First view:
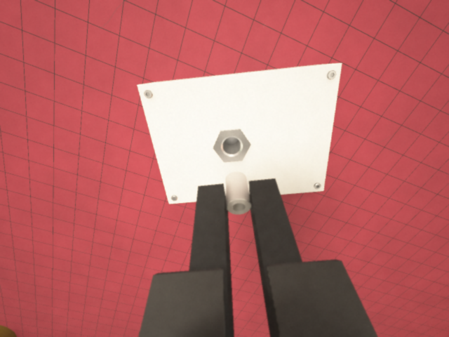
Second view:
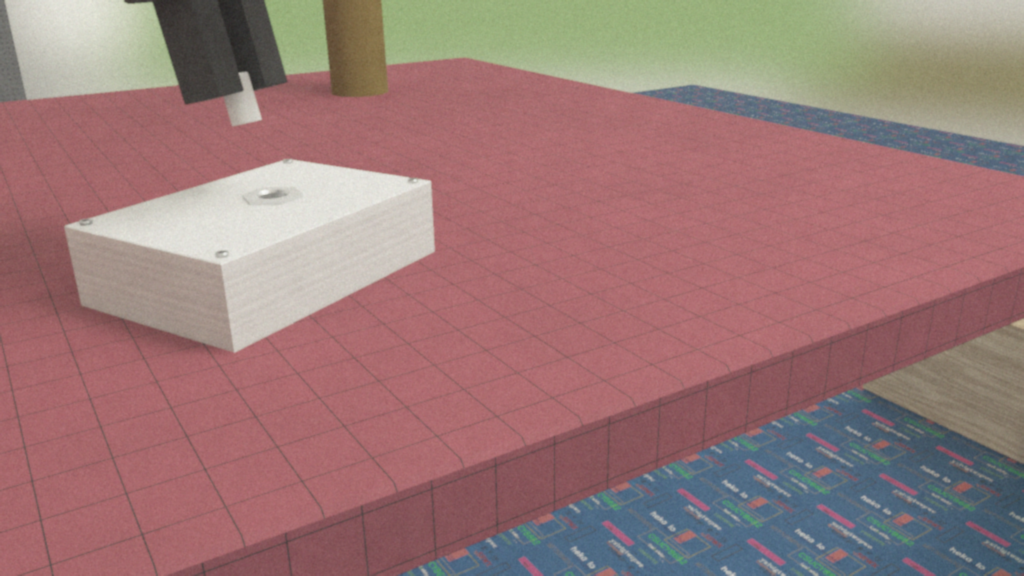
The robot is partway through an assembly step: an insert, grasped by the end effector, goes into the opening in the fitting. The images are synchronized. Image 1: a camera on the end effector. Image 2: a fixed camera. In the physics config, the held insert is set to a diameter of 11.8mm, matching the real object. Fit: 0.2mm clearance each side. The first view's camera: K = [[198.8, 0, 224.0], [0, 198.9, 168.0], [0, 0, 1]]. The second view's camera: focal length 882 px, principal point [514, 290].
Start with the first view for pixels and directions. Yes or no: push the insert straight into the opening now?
No. Swing the insert's rear end 14 deg toward the viewer, pivoting on its tip. Move the insert 9.0 mm toward the viewer. Then slide it straight in.
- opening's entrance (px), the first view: [231, 146]
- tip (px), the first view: [235, 179]
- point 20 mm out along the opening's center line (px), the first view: [233, 158]
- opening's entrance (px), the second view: [272, 194]
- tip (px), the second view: [247, 122]
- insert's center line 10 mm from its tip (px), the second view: [239, 98]
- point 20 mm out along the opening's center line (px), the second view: [266, 145]
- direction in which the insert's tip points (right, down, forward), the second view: [0.22, 0.94, 0.25]
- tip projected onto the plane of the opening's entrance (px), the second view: [255, 191]
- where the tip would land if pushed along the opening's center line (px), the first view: [233, 158]

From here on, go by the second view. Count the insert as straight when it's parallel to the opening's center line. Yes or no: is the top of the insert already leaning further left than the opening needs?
yes

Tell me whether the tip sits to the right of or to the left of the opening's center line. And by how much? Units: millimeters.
6.4 mm left

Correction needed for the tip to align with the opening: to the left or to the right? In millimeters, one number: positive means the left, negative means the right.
-6.4
